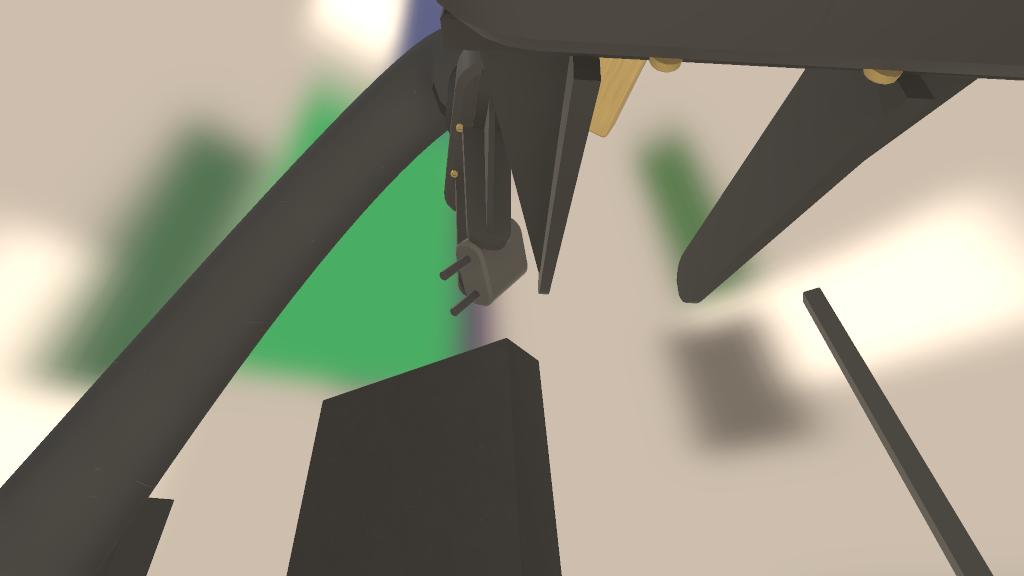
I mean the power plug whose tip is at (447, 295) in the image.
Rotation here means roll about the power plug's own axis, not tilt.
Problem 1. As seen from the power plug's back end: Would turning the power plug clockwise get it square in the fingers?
No

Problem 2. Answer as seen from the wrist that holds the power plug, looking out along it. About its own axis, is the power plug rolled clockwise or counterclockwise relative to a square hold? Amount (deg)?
31° clockwise

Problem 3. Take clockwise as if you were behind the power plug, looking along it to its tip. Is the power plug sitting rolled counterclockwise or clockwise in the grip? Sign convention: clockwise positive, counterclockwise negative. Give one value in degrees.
+31

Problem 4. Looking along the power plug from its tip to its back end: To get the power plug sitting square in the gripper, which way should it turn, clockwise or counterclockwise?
Clockwise
